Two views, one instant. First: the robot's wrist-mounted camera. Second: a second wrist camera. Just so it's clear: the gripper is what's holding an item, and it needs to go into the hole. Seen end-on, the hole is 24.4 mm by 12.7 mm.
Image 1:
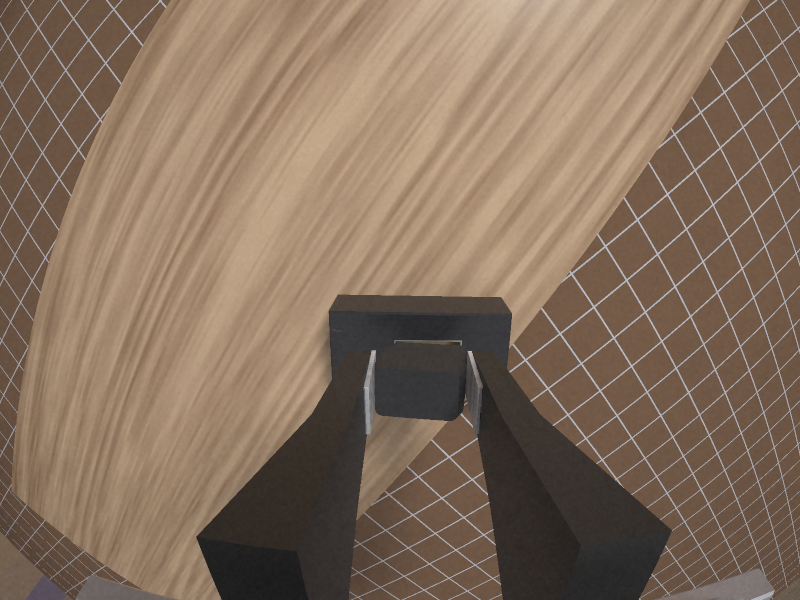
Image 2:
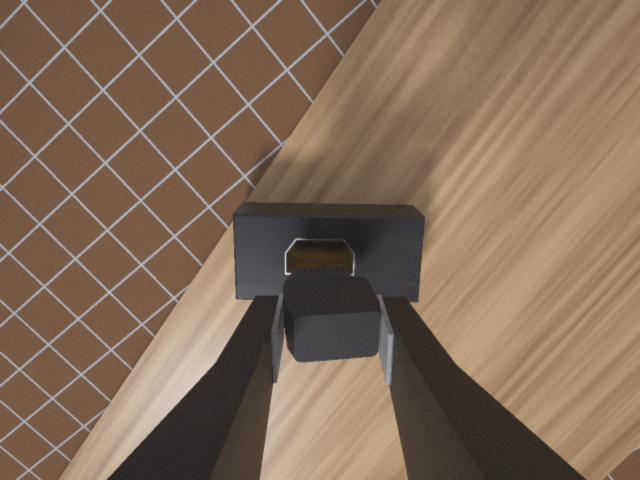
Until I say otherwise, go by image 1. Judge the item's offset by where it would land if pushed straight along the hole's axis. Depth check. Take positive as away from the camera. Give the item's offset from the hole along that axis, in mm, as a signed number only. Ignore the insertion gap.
-5

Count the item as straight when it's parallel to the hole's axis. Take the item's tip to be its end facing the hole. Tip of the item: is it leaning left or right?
Right.

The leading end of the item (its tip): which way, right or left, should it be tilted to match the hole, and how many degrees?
Left, 8°

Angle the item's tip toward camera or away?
toward

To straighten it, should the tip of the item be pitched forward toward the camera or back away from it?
The tip should be pitched forward toward the camera.

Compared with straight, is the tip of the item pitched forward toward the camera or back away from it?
The tip is pitched back away from the camera.
